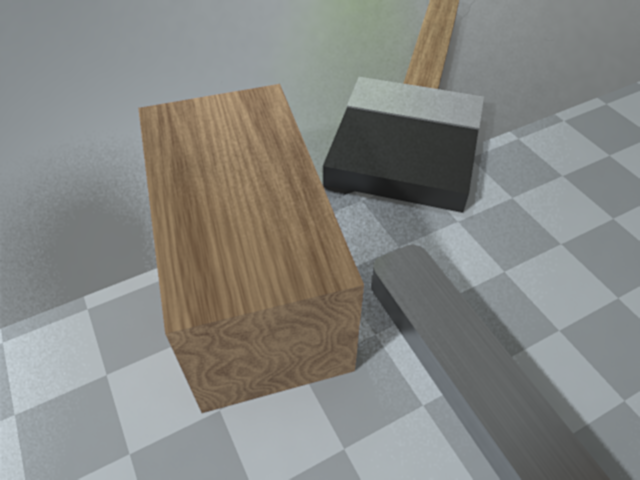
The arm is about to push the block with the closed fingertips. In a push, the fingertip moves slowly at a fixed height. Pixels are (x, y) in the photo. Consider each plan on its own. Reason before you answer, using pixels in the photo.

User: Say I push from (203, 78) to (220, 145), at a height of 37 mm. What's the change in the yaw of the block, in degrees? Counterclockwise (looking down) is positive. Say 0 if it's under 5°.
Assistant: Center of mass: (243, 236)
The line of the push goes through the center of mass.
That leaves almost no lever to turn it.
Answer: 0

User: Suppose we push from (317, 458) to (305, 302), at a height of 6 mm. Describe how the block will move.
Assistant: Center of mass: (243, 236)
Looking along the push, its line passes 21 mm right of the center of mass.
Pushing on the right turns it counterclockwise.
Answer: It slides, and turns counterclockwise by about 20° (seen from above).
